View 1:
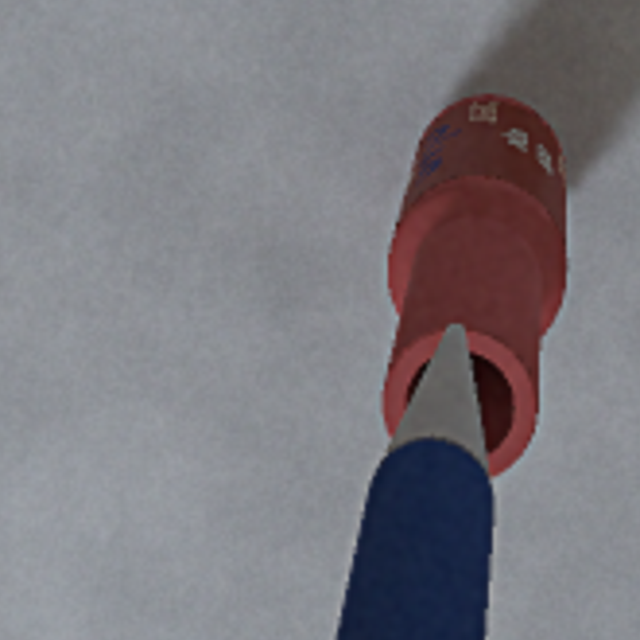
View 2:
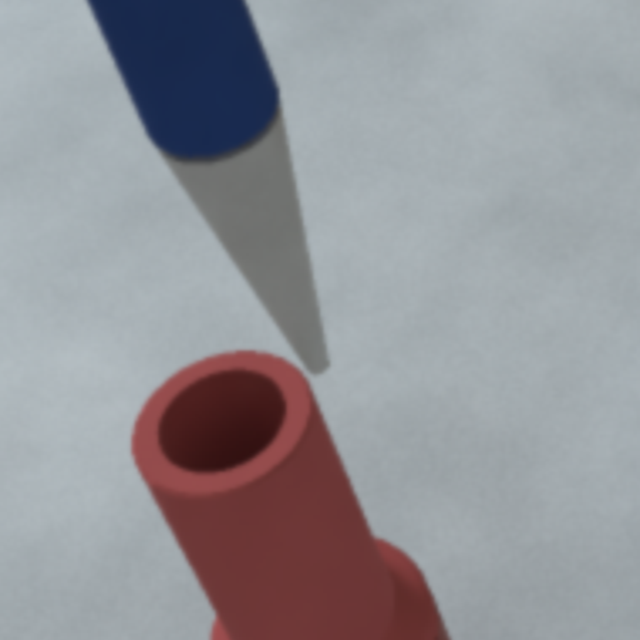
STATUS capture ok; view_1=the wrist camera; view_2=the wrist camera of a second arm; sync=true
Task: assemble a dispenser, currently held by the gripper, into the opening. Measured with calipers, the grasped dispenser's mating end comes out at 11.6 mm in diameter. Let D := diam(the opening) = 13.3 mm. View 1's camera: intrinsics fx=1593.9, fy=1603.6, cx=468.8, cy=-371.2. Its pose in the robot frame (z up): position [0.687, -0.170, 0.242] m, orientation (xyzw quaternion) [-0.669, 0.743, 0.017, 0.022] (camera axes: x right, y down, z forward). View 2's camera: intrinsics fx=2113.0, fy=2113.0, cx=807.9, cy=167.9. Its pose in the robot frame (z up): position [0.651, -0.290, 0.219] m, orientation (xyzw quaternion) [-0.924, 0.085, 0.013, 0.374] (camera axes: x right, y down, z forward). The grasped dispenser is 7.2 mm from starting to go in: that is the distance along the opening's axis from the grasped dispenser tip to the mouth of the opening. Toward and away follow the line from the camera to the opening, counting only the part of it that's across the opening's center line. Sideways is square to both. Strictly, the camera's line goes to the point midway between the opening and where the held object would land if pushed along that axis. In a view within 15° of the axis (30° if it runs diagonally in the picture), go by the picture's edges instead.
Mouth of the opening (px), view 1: [459, 406]
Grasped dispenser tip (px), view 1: [455, 333]
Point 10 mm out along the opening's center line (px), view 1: [454, 448]
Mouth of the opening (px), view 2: [222, 420]
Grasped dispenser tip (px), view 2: [318, 365]
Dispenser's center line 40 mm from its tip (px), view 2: [200, 79]
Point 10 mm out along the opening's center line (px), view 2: [193, 359]
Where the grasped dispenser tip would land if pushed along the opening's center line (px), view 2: [336, 409]
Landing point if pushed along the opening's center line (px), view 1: [459, 307]
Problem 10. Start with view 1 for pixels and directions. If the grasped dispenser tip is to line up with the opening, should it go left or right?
Right
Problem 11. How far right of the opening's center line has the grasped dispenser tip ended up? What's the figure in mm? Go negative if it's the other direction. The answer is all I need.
-1.7
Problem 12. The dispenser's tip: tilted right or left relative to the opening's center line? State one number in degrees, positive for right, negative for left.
0
